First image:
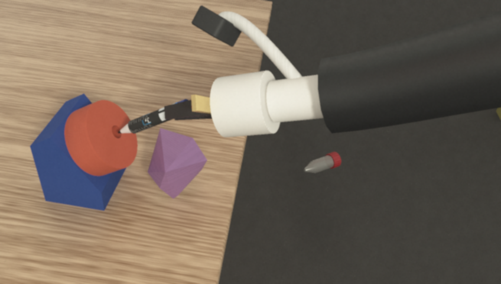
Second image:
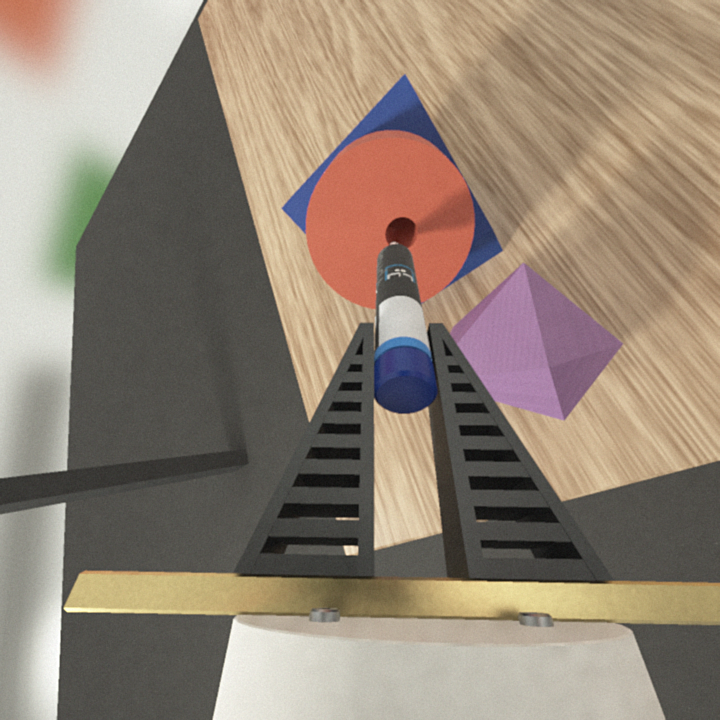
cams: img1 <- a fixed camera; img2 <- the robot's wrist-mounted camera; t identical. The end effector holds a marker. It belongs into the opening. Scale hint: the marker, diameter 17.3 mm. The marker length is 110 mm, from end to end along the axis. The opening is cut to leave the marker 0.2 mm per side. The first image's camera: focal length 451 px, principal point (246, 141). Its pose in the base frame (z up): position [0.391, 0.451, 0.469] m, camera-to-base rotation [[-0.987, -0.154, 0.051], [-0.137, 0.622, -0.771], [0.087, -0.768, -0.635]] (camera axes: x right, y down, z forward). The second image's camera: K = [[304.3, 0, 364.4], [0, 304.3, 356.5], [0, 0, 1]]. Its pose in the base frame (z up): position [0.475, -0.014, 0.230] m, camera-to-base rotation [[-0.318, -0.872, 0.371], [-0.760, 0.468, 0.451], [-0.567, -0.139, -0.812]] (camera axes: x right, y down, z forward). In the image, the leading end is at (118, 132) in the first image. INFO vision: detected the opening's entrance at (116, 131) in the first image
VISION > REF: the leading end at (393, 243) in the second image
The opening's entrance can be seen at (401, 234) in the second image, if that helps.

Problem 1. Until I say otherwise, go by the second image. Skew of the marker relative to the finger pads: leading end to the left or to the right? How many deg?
right, 1 deg
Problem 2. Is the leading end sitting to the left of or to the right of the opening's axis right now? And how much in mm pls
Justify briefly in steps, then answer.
Leading end at (393, 243), opening at (401, 234)
Gap along the axis ≈ 5.4 mm
Pushed straight in, it lands at (393, 239)
Its miss has a component of 8.8 px to the left
Scale that way ≈ 1.84 px/mm
Offset = 8.8 / 1.84 = 4.8 mm
Answer: left, 4.8 mm
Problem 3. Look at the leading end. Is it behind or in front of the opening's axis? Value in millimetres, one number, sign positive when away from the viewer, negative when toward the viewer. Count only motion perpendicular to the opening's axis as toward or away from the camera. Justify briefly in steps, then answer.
The second image: leading end at (393, 243), opening at (401, 234)
The first image: leading end at (118, 132), opening at (116, 131)
Let g be the gap along the axis, d the offset away from the second image's camera, and s the offset to the right in the second image
s ≈ -4.8 mm
In the second image it looks 3.7 mm out along the axis: 0.33 g + 0.94 d + 0.04 s = 3.7
In the first image it looks 1.2 mm out along the axis: 0.79 g - 0.05 d + 0.61 s = 1.2
Solving: g = 5.4 mm, d = 2.3 mm
Answer: 2.3
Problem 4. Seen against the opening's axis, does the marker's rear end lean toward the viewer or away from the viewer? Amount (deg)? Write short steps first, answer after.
If it were straight, the marker would be seen about 21° from end-on
It's seen about 21° from end-on
Its rear end leans 21 - 21 = 0°
Answer: 0 deg
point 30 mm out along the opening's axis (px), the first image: (134, 124)
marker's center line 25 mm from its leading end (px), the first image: (133, 126)
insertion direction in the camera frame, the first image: [-0.88, 0.29, 0.39]
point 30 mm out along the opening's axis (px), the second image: (404, 256)
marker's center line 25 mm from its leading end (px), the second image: (395, 262)
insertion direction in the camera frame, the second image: [0.04, -0.66, 0.75]
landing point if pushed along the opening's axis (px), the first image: (115, 133)
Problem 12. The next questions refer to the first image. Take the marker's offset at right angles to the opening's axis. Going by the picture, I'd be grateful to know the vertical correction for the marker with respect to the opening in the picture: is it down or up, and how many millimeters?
Up, 1.8 mm
